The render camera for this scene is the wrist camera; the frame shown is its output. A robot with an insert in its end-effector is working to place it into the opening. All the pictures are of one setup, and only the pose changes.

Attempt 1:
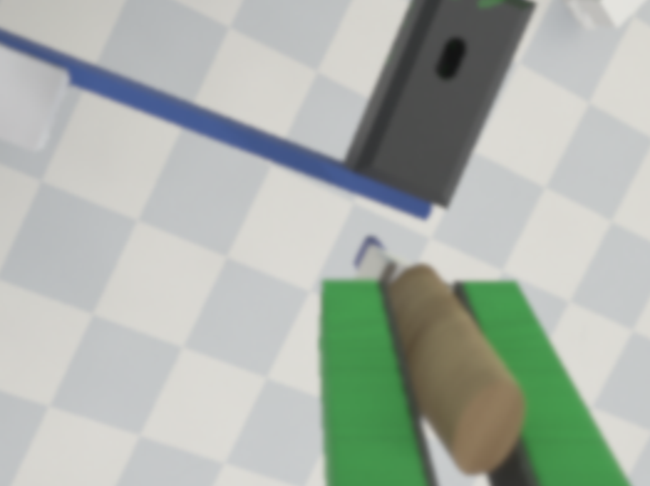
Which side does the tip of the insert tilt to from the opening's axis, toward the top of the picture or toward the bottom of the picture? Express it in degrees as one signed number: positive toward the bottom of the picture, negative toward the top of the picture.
-2
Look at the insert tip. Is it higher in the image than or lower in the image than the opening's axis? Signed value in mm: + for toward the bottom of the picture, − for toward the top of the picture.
30.8
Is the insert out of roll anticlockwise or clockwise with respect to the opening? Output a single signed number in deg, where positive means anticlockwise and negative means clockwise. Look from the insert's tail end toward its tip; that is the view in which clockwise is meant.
-2
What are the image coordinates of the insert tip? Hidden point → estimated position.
[366, 252]
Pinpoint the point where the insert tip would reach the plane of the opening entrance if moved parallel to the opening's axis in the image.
[364, 250]

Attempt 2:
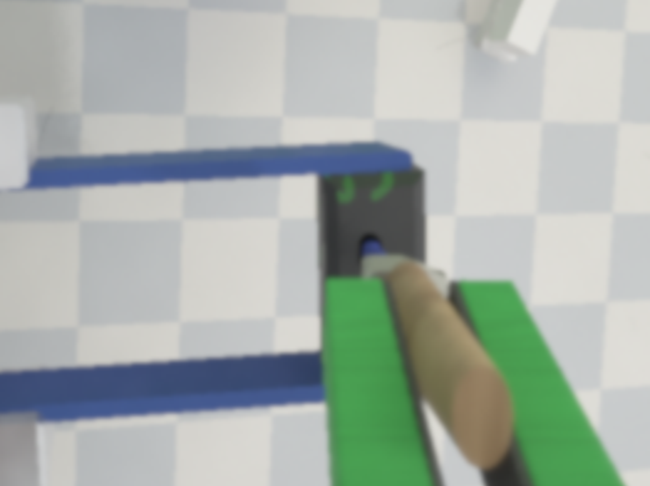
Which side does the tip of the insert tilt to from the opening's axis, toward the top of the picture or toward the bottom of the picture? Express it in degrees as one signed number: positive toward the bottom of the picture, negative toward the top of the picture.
0
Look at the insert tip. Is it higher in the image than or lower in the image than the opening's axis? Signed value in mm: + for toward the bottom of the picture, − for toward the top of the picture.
0.2
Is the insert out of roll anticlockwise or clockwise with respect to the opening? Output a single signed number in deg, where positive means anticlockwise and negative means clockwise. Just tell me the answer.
0
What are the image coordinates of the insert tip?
[371, 260]
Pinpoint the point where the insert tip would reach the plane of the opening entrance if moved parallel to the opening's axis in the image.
[368, 255]

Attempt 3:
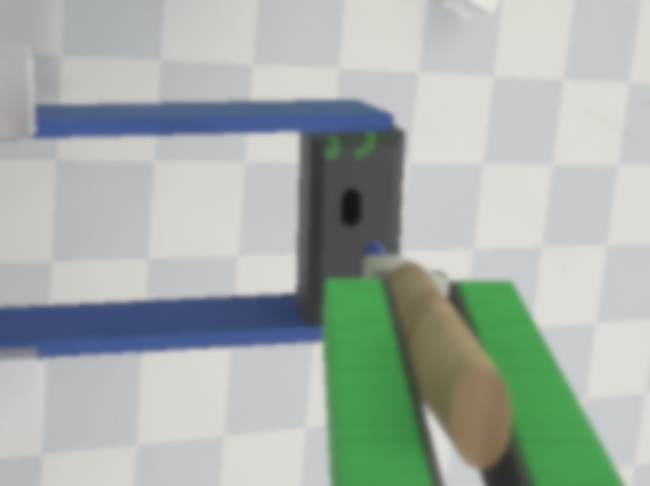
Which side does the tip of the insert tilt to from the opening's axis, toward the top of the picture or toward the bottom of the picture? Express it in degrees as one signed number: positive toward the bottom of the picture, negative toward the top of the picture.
4
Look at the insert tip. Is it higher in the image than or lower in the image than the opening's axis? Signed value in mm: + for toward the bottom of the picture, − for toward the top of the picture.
4.4
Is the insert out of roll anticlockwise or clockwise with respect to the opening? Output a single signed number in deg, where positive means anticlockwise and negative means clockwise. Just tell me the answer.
0
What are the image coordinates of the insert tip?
[372, 259]
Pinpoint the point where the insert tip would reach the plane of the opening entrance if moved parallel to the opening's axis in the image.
[351, 232]

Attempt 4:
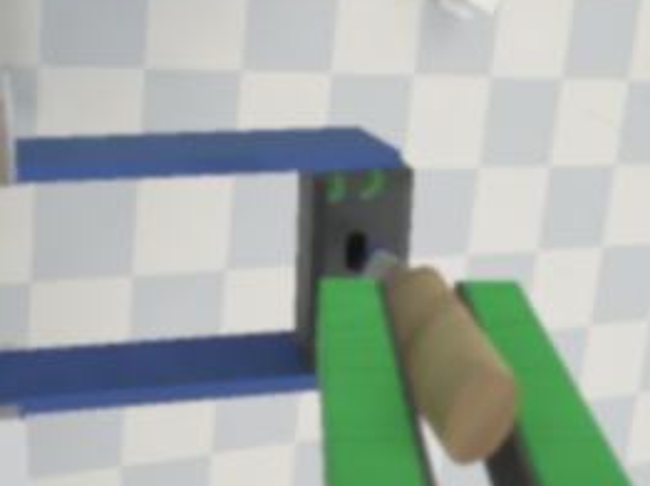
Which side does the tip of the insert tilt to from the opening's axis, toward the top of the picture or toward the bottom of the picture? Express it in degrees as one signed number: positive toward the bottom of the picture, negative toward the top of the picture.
7
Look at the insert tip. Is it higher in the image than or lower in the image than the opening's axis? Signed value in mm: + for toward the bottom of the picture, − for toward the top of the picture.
0.0
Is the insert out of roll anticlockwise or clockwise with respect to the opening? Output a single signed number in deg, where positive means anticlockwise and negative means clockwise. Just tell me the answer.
-27
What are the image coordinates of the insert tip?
[372, 259]
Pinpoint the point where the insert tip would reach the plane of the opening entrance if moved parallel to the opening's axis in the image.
[366, 251]

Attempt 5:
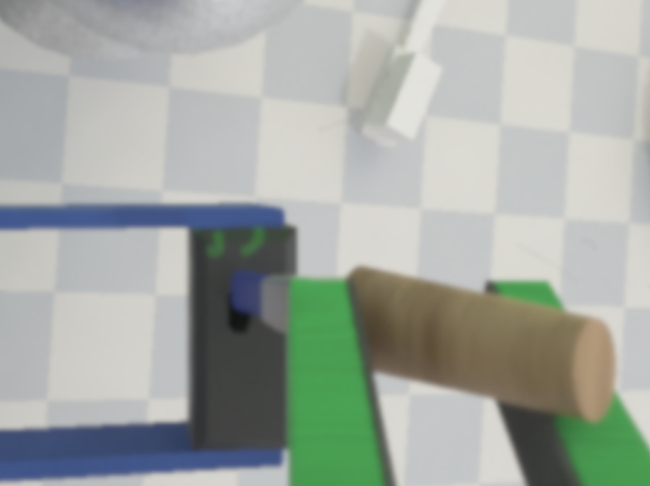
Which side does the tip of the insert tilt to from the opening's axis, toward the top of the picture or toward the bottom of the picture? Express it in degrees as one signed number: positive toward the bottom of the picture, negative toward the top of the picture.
0
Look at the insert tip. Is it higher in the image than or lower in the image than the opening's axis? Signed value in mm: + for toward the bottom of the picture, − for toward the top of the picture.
-3.6
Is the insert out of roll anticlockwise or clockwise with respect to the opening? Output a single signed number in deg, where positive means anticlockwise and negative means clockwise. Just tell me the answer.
0
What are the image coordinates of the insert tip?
[239, 289]
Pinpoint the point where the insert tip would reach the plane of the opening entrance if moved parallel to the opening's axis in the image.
[238, 289]
